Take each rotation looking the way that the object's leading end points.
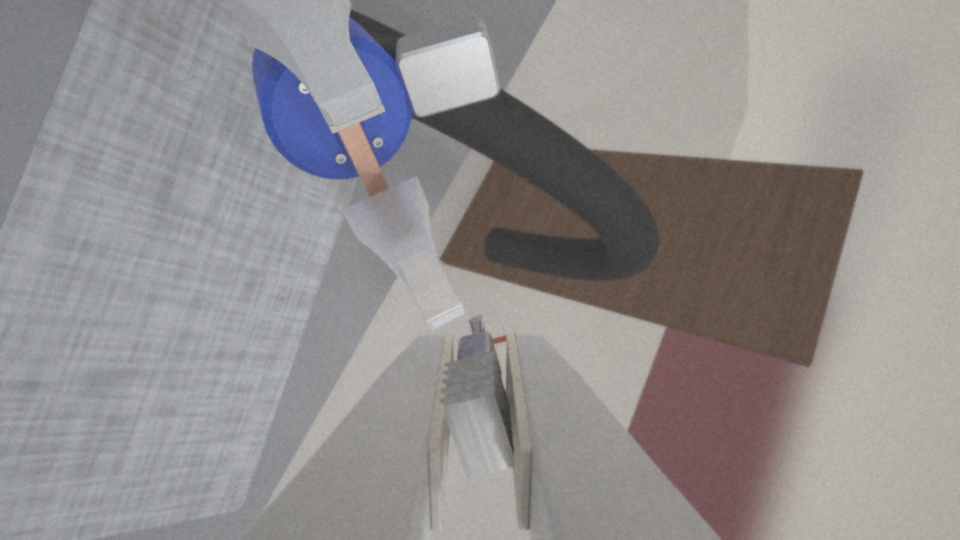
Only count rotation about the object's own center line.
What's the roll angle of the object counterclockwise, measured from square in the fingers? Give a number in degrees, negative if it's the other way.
+16
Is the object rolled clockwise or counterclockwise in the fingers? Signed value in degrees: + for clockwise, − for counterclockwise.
-16
